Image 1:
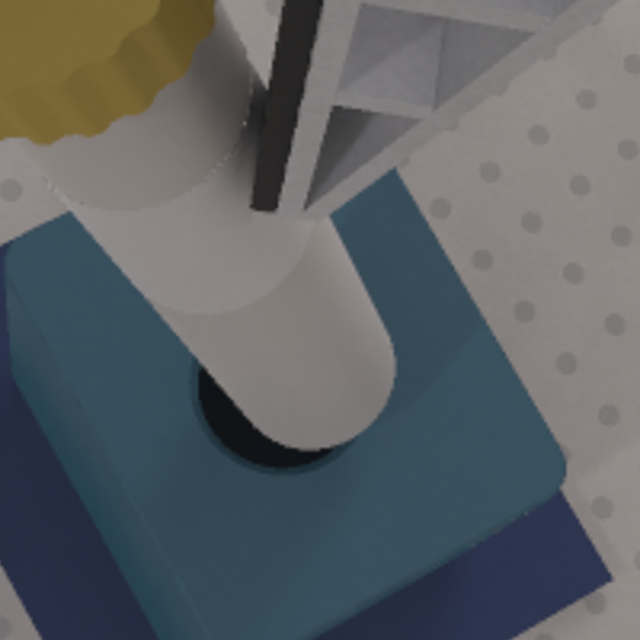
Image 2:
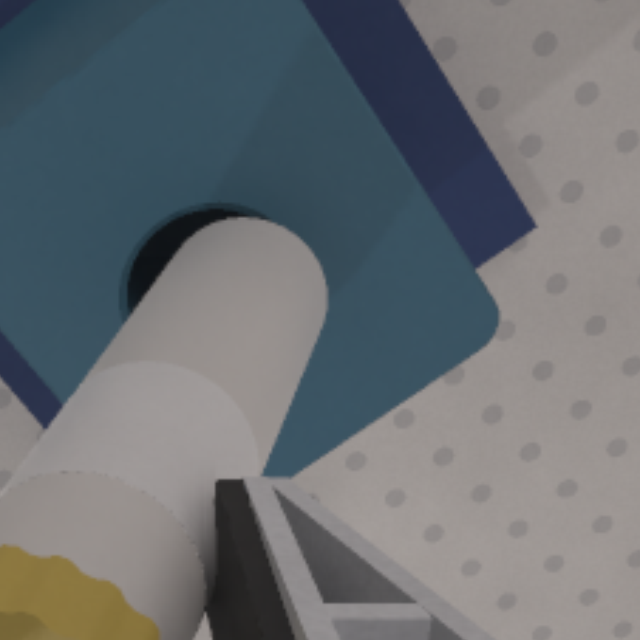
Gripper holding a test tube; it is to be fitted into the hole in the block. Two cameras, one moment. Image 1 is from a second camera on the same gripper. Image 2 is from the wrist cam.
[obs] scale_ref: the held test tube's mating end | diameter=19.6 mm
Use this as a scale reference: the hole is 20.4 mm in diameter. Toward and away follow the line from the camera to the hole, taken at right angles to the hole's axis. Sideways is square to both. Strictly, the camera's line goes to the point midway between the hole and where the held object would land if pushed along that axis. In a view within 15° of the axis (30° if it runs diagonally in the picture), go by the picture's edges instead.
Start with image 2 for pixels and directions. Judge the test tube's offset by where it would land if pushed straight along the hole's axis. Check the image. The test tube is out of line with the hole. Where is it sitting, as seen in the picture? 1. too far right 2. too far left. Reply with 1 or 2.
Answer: 1
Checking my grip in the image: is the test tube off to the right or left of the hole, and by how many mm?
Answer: Right, 4 mm
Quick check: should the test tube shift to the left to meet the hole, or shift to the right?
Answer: It should shift to the left.
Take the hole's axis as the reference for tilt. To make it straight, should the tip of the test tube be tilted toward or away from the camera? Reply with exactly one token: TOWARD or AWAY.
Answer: TOWARD
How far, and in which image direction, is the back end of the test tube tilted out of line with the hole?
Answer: 18° to the left
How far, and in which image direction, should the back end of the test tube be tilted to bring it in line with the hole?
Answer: 18° to the right
